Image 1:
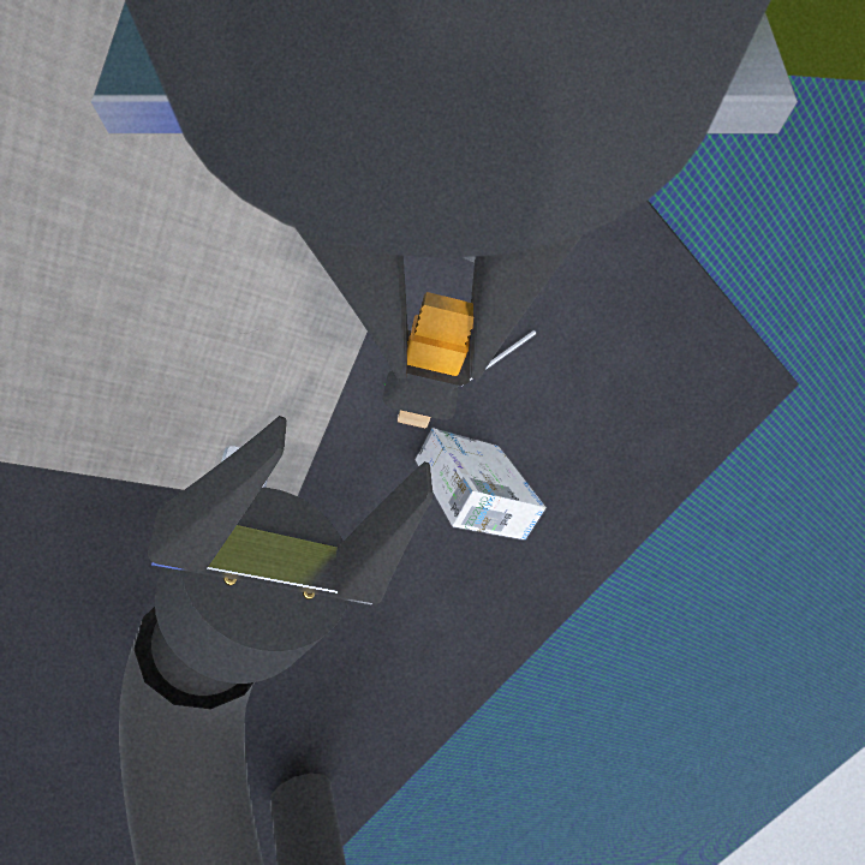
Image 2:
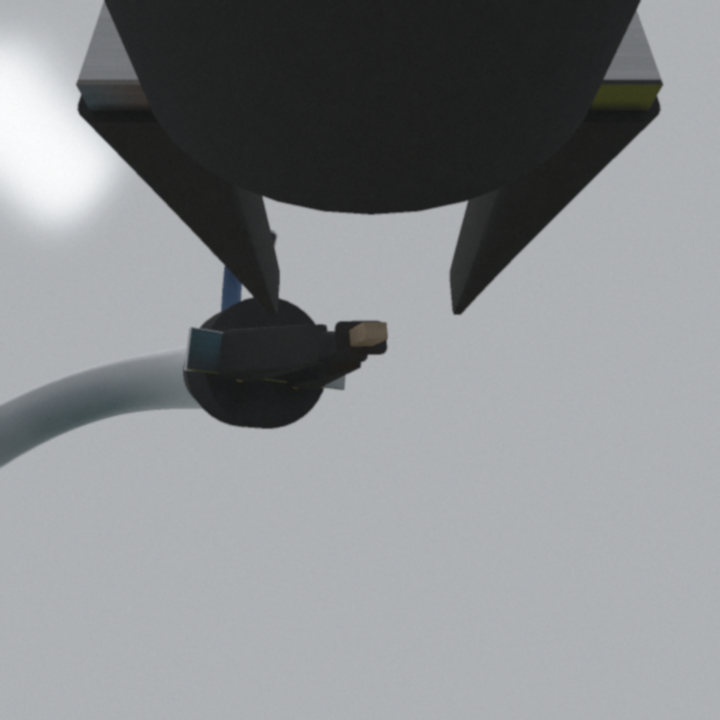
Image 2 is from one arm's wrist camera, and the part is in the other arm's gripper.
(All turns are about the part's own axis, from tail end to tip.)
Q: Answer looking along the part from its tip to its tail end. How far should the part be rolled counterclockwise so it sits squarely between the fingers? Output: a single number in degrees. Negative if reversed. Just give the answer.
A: -9
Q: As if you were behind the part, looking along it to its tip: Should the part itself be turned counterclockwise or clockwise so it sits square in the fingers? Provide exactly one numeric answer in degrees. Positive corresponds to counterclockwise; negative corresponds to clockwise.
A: 9
